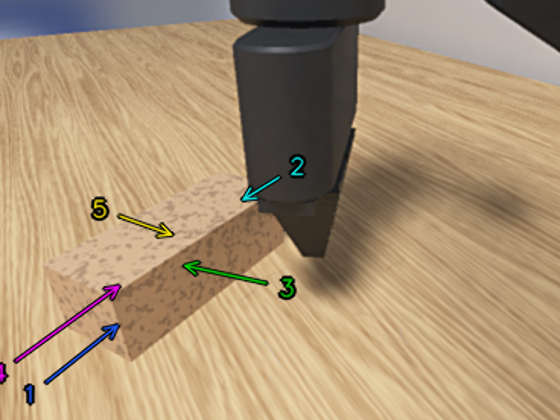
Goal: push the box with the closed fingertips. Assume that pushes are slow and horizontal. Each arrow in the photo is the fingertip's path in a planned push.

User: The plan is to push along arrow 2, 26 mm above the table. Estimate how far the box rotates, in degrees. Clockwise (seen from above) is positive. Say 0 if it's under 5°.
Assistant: 0
